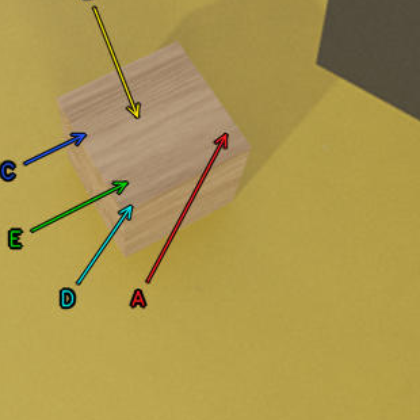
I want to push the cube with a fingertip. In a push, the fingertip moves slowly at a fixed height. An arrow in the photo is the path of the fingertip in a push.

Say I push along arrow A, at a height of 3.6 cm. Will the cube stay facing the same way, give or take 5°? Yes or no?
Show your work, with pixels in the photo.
The push goes from (147, 281) to (225, 135).
In the photo, it goes mostly up.
The center of mass is at (150, 153). Projected to the push's height, it's at (150, 140).
The push's line passes right of the center of mass.
Pushing up, right of the center of mass, turns it counterclockwise.
Answer: No
